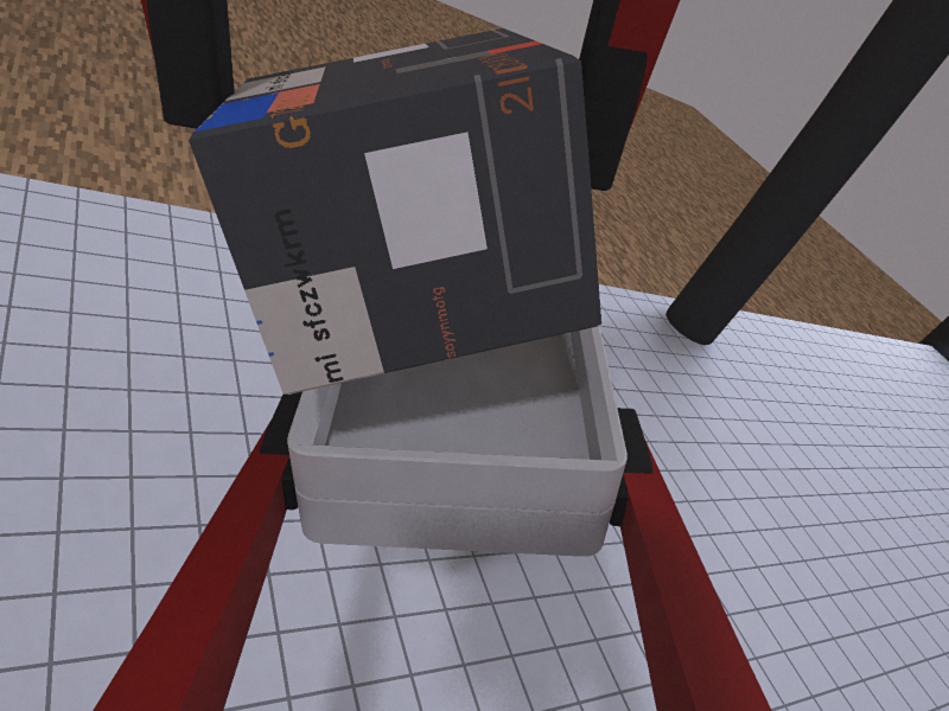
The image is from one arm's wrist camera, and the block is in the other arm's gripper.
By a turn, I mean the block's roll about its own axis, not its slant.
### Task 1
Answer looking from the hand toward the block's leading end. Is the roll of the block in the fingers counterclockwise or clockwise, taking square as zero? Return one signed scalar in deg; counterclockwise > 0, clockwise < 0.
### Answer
8.5
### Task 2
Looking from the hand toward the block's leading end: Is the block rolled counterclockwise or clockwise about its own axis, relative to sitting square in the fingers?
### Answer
counterclockwise
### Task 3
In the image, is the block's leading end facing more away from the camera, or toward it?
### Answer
away
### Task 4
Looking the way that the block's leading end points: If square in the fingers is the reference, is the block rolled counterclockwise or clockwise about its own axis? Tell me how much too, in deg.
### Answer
counterclockwise, 8.5°
